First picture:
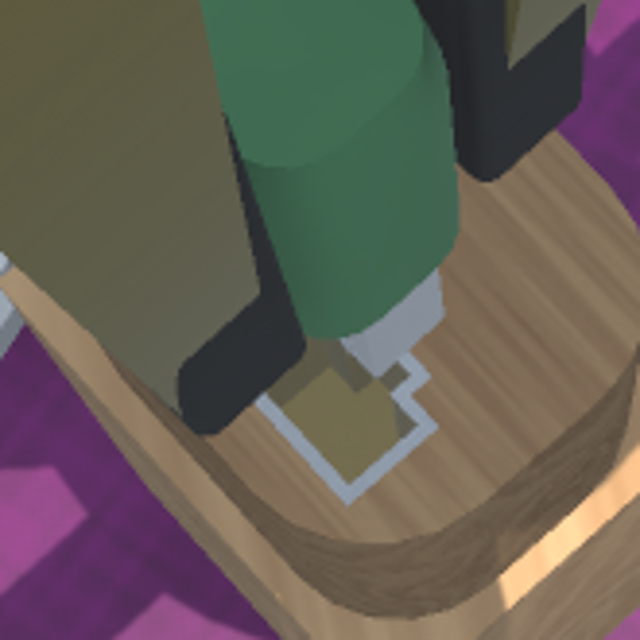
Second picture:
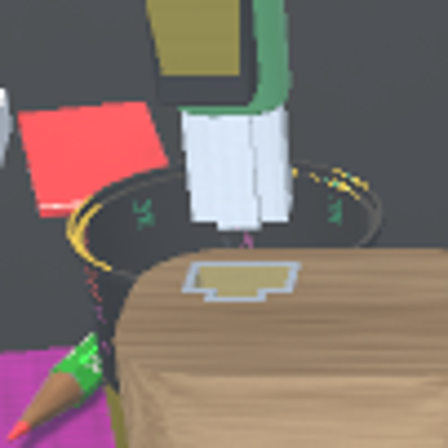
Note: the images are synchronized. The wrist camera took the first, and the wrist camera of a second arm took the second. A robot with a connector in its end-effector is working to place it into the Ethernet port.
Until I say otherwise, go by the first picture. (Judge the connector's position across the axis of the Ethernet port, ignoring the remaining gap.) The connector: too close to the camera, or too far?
Too far
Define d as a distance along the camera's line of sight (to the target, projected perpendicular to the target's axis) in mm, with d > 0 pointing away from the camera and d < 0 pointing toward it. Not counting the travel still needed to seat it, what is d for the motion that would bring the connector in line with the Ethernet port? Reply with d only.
-4
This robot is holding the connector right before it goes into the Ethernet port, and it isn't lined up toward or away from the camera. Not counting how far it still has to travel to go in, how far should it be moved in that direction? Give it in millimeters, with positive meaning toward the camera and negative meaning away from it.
+4 mm
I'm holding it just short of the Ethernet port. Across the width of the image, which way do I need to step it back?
To the left.
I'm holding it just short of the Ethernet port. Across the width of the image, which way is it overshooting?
To the right.
